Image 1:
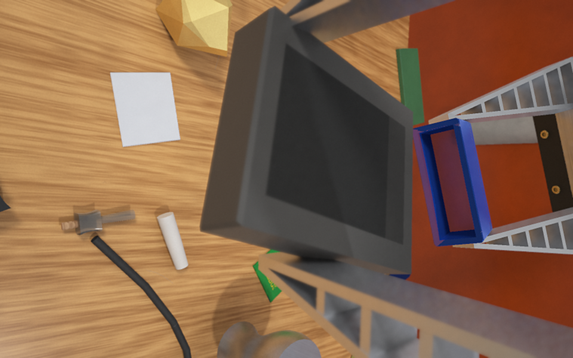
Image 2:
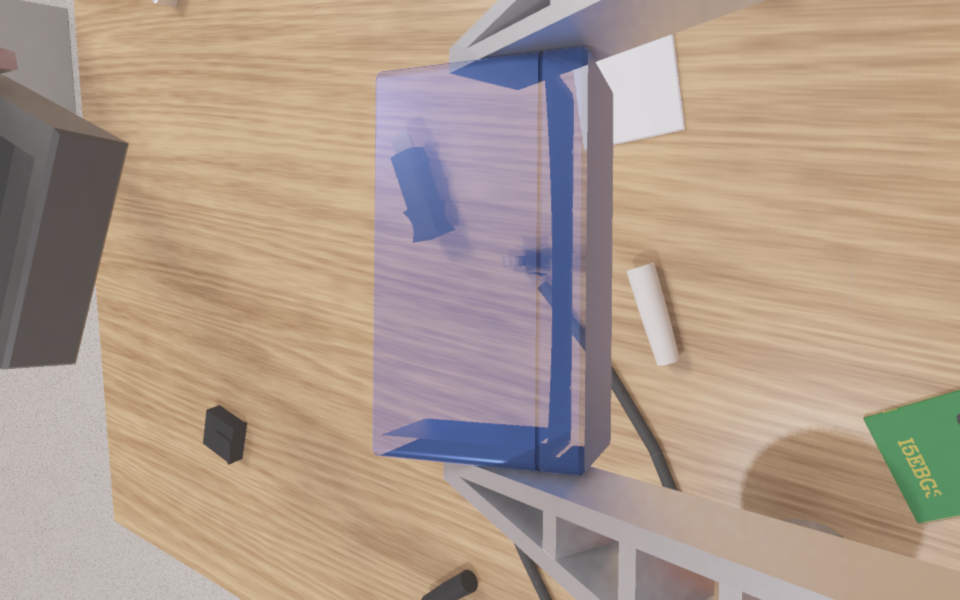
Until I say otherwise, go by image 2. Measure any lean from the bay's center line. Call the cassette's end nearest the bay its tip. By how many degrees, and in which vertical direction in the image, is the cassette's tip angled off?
22.2° down

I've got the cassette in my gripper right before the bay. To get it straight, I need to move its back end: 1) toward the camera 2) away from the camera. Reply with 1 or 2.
1

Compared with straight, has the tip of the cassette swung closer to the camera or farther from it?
closer

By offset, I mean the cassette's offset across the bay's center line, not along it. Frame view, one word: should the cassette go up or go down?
down
